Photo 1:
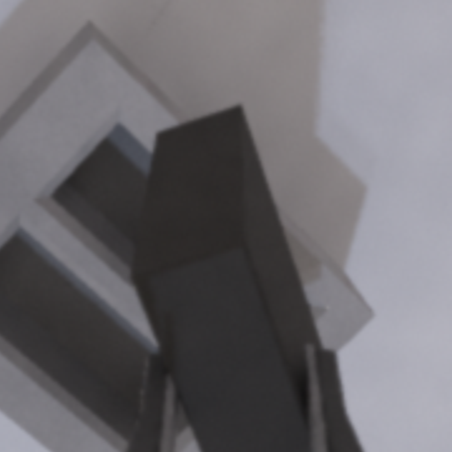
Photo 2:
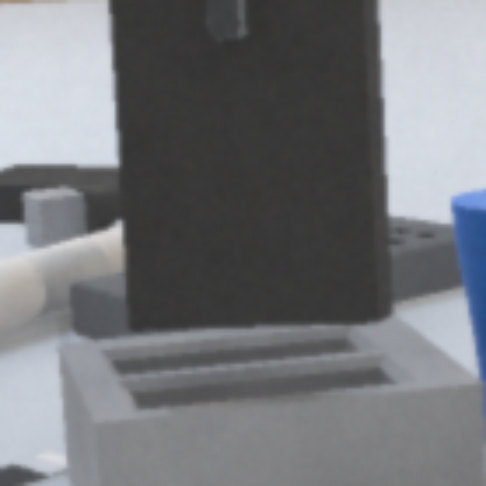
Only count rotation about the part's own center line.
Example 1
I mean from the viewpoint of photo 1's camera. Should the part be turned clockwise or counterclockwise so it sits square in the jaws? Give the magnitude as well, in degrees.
18 degrees clockwise
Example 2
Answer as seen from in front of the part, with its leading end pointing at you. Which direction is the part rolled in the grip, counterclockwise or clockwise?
Clockwise
